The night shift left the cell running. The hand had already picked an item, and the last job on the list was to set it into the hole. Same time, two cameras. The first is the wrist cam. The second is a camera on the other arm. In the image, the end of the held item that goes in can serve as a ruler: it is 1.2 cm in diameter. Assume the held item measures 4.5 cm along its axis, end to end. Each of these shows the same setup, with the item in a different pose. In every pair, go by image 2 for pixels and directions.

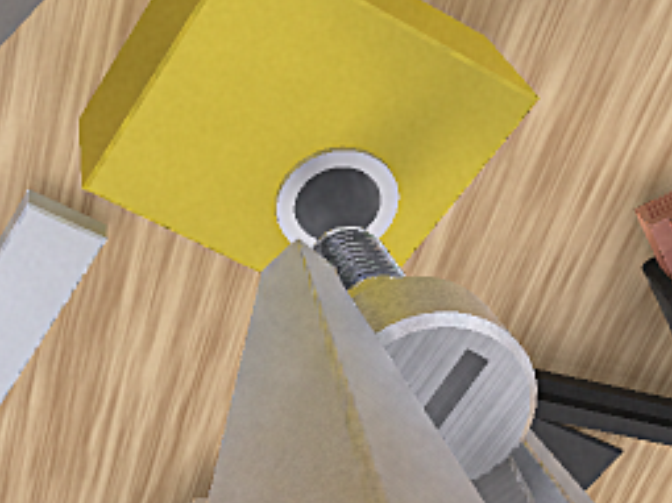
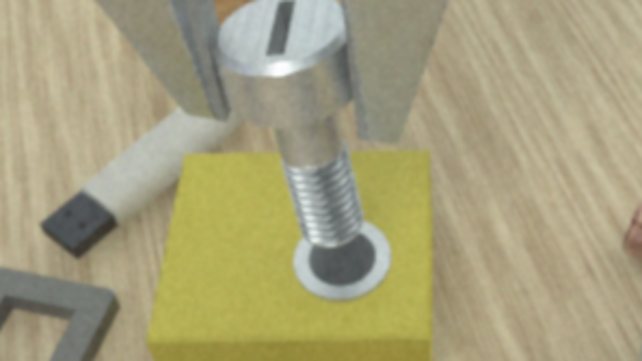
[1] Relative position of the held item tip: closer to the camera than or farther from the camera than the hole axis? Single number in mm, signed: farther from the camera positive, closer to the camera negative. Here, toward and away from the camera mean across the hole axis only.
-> -2
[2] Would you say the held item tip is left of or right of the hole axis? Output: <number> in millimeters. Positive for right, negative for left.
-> -1
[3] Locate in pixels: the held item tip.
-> (333, 225)
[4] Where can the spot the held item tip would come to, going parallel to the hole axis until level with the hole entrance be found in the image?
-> (339, 267)

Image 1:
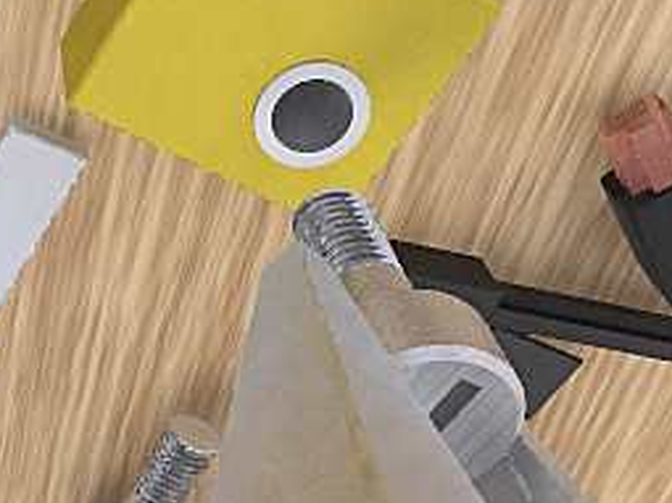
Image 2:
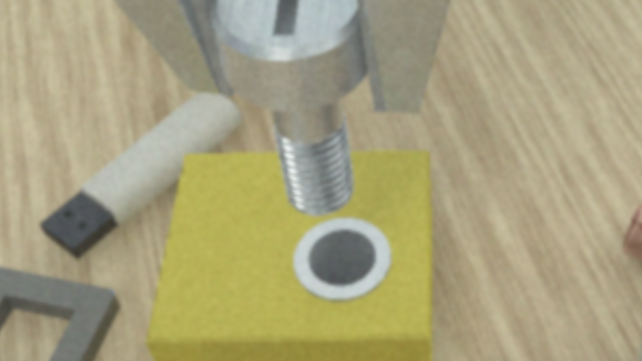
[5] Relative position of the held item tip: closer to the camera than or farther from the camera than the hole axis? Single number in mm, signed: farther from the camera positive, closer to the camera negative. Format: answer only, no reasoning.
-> -4
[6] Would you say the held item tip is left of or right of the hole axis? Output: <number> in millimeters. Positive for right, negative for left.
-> -2
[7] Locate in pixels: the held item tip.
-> (320, 190)
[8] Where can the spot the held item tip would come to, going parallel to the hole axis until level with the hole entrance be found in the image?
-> (335, 275)

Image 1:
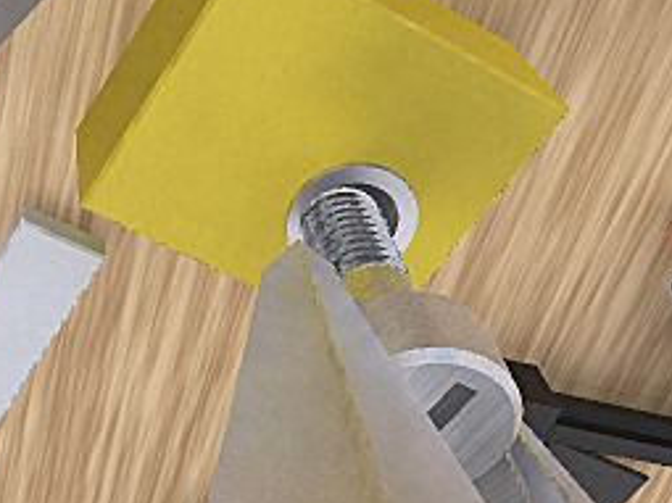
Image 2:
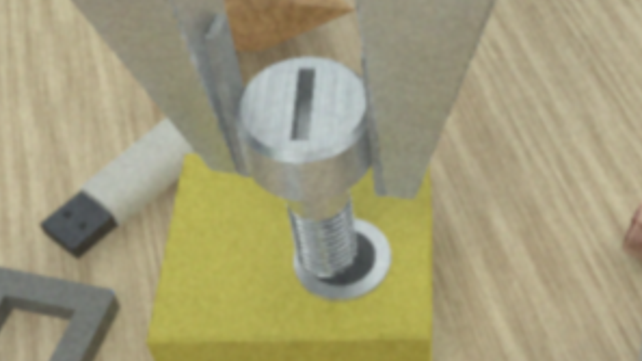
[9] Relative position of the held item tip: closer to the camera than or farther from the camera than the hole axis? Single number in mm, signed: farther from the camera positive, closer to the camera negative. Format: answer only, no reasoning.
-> 1
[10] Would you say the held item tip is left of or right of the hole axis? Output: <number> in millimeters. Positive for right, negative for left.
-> -3
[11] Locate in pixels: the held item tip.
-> (326, 252)
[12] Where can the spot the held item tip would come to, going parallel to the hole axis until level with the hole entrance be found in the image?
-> (327, 256)

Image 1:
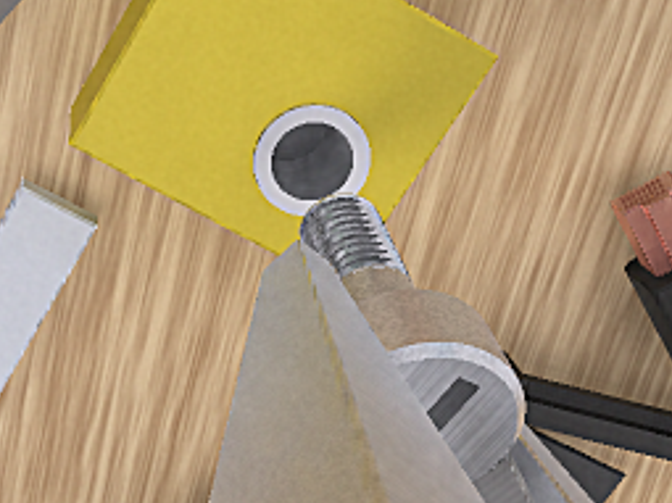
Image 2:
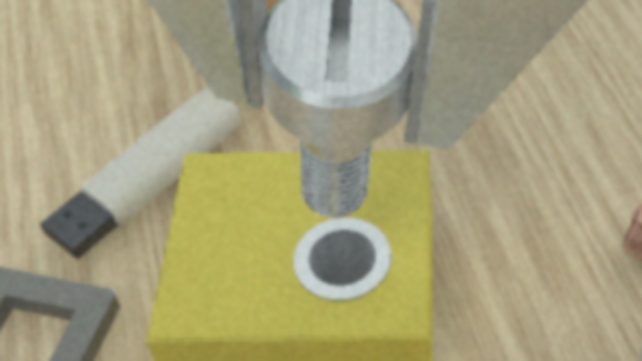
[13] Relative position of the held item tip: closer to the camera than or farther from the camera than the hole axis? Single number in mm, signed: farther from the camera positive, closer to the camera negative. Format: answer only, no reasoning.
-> -2
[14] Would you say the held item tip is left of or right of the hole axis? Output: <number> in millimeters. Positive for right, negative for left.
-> 1
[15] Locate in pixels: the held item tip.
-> (334, 190)
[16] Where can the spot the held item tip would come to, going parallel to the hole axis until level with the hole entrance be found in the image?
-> (346, 267)

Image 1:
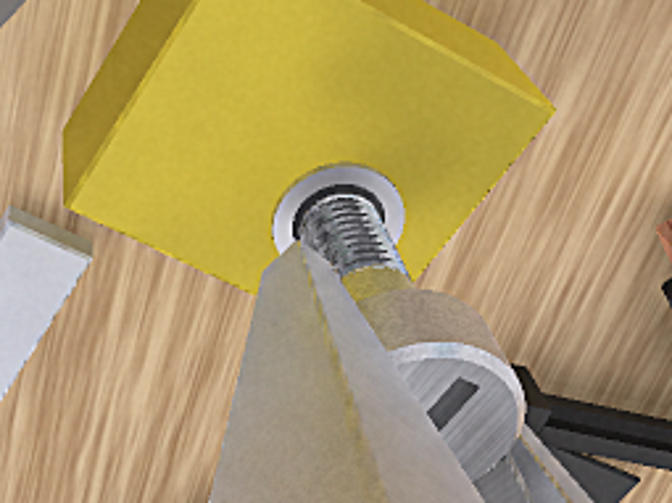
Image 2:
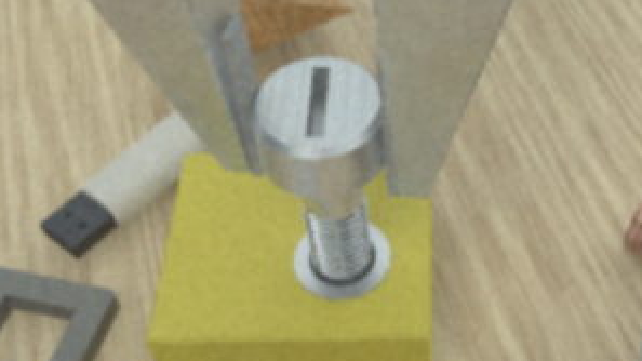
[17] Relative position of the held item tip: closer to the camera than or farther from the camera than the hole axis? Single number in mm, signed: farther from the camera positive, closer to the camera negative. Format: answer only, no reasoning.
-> 0
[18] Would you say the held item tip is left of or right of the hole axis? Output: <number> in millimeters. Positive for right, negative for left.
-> 0
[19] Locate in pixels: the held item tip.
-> (342, 255)
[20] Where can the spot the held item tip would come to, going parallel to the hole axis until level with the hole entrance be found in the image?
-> (342, 257)
